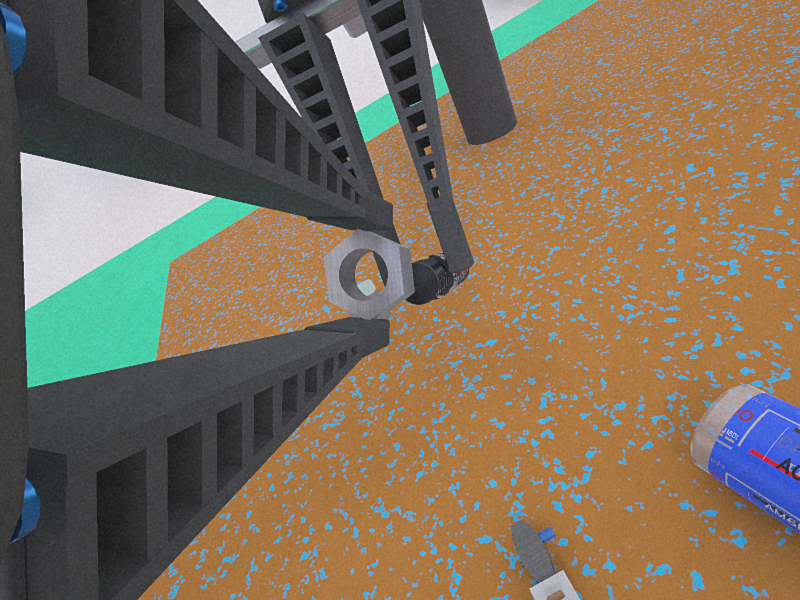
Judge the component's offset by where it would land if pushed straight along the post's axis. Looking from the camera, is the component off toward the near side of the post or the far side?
Far side
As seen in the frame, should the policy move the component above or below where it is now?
Below
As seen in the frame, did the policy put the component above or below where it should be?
Above
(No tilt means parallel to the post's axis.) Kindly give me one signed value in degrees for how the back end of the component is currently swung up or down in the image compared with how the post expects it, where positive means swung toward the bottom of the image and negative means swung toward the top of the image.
-5°
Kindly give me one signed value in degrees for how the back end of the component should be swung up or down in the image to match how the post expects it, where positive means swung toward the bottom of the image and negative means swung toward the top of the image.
+5°
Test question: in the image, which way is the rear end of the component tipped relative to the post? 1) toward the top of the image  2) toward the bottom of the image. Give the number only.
1
